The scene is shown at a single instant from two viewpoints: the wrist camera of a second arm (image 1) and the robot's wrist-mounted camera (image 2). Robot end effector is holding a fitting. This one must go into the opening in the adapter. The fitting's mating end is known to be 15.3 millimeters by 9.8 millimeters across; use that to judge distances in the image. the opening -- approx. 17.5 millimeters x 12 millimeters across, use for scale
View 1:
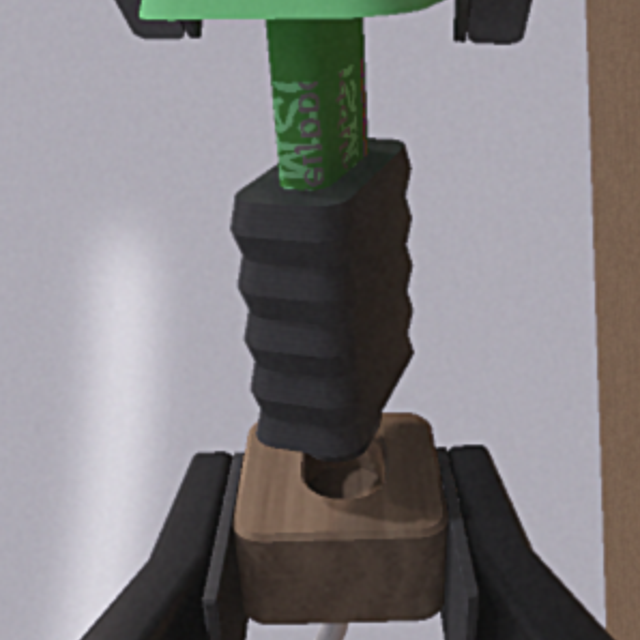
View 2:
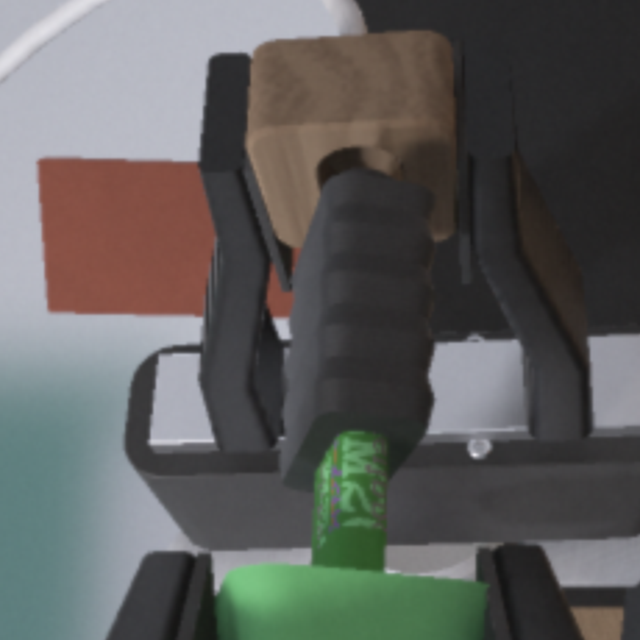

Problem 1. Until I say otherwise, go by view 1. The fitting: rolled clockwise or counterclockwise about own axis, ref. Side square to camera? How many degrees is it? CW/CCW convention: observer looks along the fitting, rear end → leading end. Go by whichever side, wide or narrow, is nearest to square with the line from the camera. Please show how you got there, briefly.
Across its leading end, its midline runs from [314, 428] to [373, 437]
Square to the camera, that would run from [312, 435] to [375, 431]
So it's rolled about 21° clockwise
So: clockwise, 21 degrees

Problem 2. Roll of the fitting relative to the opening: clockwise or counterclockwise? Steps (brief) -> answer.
Across its leading end, its midline runs from [314, 428] to [373, 437]
Matched to the opening, that would run from [312, 434] to [375, 431]
So it's rolled about 20° clockwise
So: clockwise

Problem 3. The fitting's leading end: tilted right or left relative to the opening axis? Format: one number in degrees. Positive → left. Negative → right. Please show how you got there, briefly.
Leading end at [343, 433]
50 mm back along its center line: [321, 83]
If it were straight, that would be at [333, 82]
The difference has a component of 11.6 px left
At about 8.44 px/mm, that's 11.6 / 8.44 = 1.4 mm
Its rear end leans asin(1.4 / 50) = 2° that way, so its leading end points right
So: -2

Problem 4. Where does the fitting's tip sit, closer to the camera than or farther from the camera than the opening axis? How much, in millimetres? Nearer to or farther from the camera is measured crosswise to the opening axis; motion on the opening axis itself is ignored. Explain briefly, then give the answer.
View 1: leading end at [343, 433], opening at [344, 460]
View 2: leading end at [360, 198], opening at [362, 186]
Let g be the gap along the axis, d the offset away from view 1's camera, and s the offset to the right in view 1
s ≈ 0.0 mm
In view 1 it looks 3.9 mm out along the axis: 0.81 g + 0.59 d = 3.9
In view 2 it looks 1.7 mm out along the axis: 0.81 g - 0.58 d - 0.07 s = 1.7
Solving: g = 3.4 mm, d = 1.9 mm
So: farther, 1.9 mm
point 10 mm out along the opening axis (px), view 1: [343, 402]
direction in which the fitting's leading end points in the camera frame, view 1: [0.05, 0.87, 0.48]
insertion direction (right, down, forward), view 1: [0.02, 0.88, 0.48]
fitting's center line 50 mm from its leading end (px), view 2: [347, 533]
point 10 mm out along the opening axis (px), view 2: [362, 244]
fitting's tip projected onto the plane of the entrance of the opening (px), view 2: [360, 178]
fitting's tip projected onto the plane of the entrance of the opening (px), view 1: [344, 452]

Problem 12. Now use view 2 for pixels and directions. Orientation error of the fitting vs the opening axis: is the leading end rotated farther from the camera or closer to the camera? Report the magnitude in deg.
0 degrees

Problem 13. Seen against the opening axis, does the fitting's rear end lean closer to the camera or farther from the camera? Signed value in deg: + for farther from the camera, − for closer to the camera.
0
